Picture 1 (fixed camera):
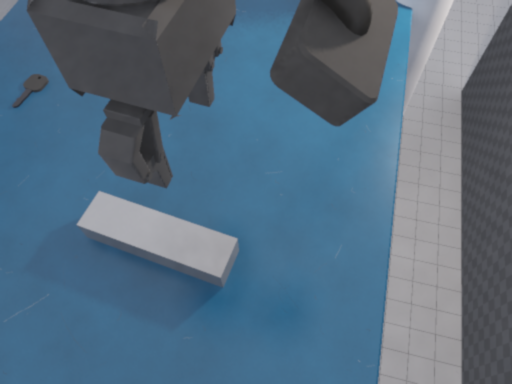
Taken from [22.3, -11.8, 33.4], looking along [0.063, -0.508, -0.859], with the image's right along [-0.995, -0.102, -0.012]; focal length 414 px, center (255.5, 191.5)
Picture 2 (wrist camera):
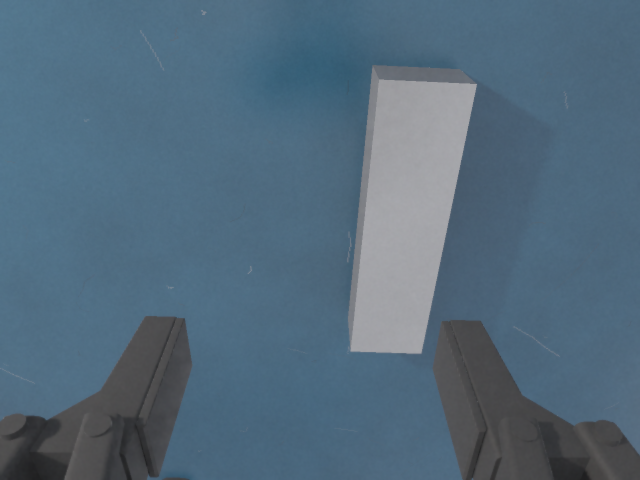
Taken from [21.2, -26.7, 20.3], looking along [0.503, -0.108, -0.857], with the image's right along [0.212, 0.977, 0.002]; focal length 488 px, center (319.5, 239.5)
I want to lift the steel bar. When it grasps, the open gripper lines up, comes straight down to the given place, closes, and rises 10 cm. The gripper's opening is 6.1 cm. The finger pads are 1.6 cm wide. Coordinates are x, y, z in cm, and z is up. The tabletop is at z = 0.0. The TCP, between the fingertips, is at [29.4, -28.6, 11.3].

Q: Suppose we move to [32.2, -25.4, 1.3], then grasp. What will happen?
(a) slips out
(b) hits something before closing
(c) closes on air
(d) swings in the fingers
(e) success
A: e

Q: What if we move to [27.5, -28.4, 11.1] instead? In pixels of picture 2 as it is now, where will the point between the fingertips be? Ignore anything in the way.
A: [305, 275]

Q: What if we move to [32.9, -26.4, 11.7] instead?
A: [422, 436]

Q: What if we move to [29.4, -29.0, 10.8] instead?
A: [300, 332]

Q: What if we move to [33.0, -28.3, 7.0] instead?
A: [345, 333]

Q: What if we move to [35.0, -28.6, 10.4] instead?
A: [351, 453]

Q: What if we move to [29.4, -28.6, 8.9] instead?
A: [314, 285]

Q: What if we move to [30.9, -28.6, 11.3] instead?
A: [326, 387]
